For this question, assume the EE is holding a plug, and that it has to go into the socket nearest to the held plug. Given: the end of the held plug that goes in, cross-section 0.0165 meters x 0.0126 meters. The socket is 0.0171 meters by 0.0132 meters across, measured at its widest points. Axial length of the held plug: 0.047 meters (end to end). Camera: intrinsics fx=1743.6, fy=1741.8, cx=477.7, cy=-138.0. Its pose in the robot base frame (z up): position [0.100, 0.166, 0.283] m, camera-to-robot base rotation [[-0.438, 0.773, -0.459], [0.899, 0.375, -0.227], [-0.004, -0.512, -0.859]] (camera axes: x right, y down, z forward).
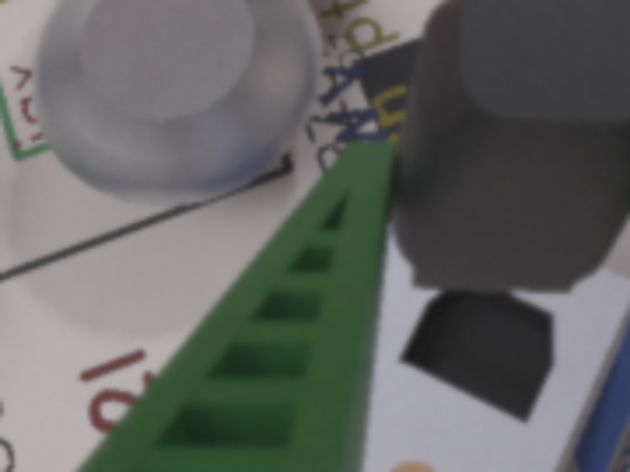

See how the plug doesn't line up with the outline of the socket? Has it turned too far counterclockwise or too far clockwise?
counterclockwise
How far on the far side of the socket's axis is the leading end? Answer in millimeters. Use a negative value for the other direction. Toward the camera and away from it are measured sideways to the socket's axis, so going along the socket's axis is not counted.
0.1
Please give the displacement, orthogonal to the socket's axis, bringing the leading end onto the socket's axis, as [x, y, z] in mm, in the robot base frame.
[0.3, -0.4, 0.0]
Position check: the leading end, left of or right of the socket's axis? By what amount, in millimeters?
0.5 mm right
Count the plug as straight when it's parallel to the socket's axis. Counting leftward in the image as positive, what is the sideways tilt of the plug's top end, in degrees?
-7°
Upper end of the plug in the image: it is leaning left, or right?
right
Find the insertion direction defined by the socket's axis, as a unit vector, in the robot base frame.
[0.00, 0.00, -1.00]
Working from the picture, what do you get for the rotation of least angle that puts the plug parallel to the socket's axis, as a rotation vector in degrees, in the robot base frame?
[6, 3, 0]
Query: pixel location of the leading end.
x=490, y=233
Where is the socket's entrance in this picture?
x=486, y=341
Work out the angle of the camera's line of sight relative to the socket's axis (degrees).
15
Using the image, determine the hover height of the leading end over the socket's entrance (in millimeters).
40.7
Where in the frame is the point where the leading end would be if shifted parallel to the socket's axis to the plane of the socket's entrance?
x=489, y=340
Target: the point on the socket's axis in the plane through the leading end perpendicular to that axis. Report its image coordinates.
x=486, y=234
